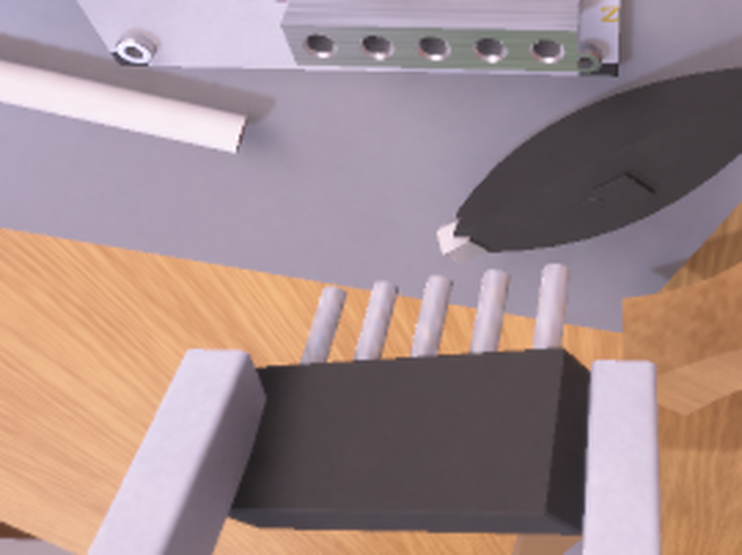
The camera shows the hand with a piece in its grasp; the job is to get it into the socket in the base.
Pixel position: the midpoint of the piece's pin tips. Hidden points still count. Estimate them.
(440, 281)
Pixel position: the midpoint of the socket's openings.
(433, 48)
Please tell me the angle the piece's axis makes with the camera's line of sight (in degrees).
67 degrees
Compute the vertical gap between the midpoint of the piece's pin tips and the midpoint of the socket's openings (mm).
30.7 mm
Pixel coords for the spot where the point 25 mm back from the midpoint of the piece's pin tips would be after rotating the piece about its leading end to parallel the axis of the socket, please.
(403, 506)
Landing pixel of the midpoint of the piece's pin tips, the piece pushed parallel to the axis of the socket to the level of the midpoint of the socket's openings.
(472, 86)
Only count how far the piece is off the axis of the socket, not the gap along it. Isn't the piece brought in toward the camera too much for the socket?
No
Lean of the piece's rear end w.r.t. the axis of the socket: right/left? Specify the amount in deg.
left, 3 degrees
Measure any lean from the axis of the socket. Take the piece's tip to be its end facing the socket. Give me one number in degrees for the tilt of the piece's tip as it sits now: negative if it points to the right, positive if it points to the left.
-3°
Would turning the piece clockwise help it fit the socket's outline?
Yes.
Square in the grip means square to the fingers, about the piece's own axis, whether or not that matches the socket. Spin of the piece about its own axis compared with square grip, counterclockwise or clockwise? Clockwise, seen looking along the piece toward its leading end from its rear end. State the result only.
counterclockwise
